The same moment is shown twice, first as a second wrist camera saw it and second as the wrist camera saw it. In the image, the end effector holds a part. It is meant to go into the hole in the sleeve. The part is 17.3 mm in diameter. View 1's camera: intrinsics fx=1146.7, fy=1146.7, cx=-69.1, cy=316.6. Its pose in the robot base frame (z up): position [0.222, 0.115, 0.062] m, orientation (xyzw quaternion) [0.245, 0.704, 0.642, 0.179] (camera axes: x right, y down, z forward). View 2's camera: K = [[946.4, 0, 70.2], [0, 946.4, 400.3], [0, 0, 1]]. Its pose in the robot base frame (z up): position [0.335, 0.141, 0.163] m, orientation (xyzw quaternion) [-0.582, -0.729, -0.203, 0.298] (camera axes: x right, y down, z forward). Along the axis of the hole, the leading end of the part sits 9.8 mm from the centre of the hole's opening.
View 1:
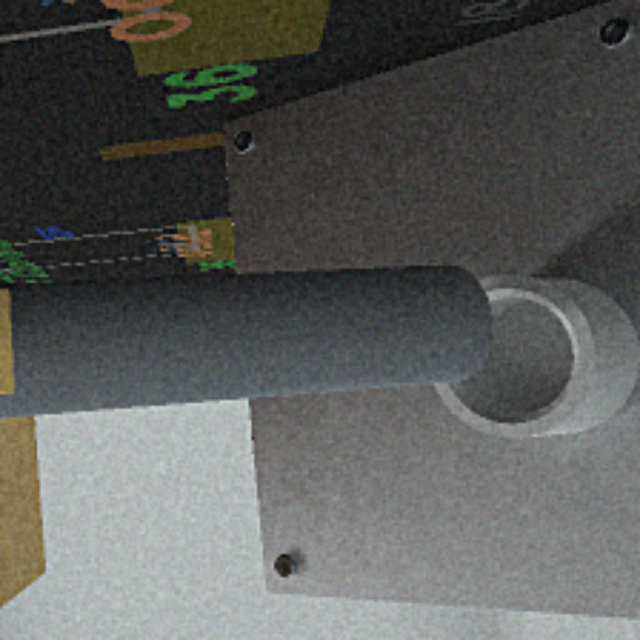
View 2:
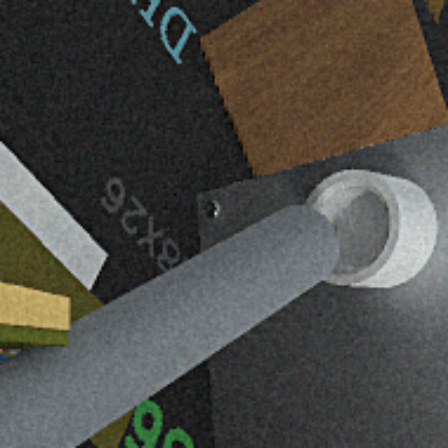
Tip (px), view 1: (448, 323)
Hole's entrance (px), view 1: (507, 356)
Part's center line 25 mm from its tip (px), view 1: (303, 332)
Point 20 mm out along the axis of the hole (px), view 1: (439, 356)
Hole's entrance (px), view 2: (347, 227)
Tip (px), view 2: (301, 245)
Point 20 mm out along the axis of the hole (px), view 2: (292, 220)
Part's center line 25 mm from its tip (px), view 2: (238, 283)
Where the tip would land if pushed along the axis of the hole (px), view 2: (326, 247)
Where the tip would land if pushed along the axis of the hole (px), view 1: (480, 324)

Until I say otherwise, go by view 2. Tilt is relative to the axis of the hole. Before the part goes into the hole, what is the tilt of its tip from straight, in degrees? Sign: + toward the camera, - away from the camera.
-7.5°

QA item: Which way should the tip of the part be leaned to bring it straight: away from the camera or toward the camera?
The tip should be leaned 7.5° toward the camera.

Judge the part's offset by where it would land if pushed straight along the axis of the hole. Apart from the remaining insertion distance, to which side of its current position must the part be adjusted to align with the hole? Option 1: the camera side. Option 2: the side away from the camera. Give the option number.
1

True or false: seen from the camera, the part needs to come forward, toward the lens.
True

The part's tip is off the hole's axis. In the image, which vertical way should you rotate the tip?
Down

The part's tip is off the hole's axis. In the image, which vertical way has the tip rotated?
Up

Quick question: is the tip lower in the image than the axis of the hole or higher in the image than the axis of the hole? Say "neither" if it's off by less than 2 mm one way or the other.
Lower

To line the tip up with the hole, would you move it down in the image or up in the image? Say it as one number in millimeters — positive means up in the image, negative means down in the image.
4.8

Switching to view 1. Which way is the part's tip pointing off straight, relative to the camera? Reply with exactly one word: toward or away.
toward

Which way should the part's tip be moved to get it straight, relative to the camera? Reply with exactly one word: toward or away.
away
